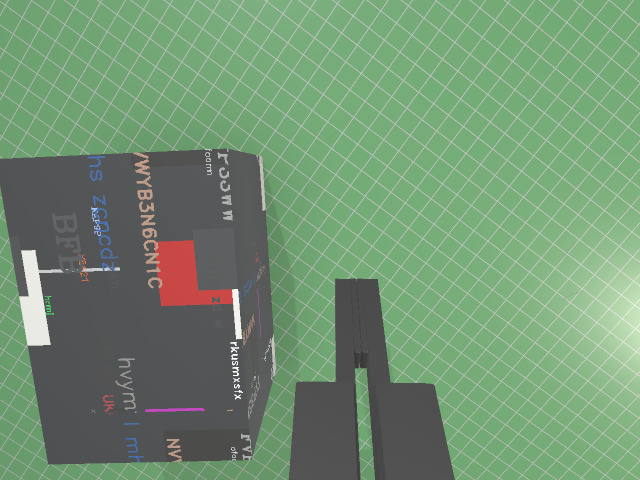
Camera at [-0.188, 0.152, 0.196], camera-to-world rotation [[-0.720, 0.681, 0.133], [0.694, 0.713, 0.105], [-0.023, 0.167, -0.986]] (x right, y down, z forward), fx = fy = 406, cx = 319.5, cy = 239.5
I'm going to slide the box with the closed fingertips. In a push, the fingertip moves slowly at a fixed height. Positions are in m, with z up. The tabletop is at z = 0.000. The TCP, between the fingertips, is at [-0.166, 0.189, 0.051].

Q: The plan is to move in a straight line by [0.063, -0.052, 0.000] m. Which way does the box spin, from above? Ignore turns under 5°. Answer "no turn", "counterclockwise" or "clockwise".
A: no turn

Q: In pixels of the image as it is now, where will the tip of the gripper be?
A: [138, 302]

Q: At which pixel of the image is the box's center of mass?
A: [169, 289]

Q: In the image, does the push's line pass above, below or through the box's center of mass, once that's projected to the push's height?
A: Through it

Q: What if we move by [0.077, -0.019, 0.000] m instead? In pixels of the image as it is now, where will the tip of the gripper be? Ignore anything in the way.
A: [177, 385]

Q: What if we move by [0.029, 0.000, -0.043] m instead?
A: [306, 301]

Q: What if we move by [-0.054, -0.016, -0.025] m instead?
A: [421, 152]

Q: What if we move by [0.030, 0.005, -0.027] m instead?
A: [311, 322]

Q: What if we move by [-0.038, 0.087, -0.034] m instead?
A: [539, 342]

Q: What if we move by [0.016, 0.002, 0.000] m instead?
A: [328, 319]

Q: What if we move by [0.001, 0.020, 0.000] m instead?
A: [389, 325]
